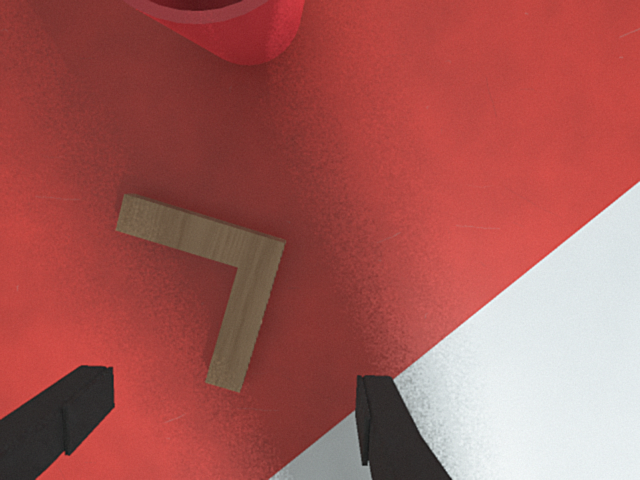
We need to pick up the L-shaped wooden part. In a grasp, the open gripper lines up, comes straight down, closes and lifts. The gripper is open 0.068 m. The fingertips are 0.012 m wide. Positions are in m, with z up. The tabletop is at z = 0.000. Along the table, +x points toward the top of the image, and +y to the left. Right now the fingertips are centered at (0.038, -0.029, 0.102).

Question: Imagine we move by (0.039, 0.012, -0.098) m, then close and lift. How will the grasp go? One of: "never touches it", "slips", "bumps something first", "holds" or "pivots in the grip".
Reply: bumps something first
